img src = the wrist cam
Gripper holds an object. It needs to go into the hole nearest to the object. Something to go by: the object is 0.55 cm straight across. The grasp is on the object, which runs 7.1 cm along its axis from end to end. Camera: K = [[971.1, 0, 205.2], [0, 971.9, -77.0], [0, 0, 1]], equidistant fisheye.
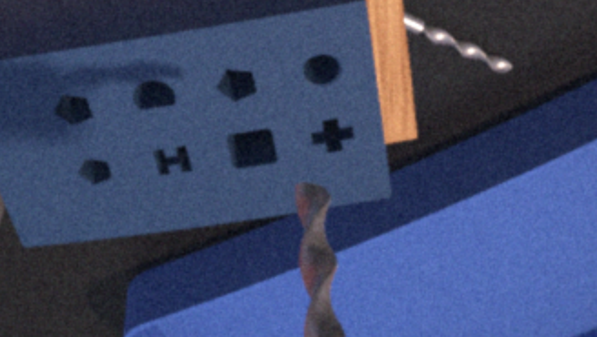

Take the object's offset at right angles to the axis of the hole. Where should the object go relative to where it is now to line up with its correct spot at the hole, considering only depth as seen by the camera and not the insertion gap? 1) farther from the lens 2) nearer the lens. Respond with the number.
1

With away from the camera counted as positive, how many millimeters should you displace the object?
3.4 mm

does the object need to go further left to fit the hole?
no

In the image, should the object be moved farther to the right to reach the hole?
Yes

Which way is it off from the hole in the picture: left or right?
Left
